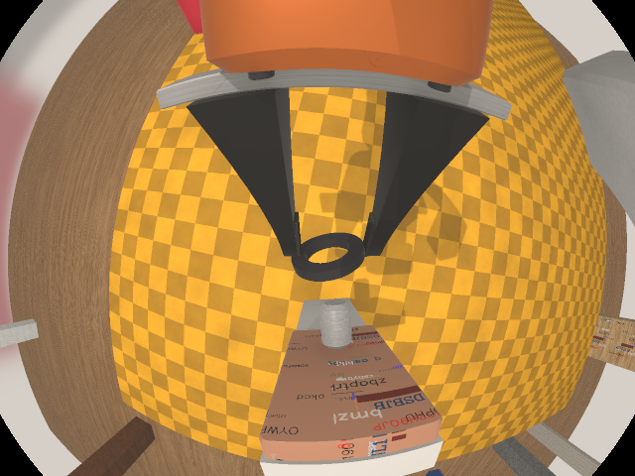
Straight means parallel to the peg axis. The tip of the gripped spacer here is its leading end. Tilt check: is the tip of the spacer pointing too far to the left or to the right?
right
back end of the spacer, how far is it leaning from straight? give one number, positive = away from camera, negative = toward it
-30°
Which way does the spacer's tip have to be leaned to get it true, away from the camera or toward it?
Toward
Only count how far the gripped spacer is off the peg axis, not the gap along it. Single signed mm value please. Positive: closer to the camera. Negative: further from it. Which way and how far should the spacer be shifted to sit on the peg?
5.0
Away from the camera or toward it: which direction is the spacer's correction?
Toward the camera.
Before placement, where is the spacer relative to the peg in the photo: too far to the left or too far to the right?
It's too far to the left.
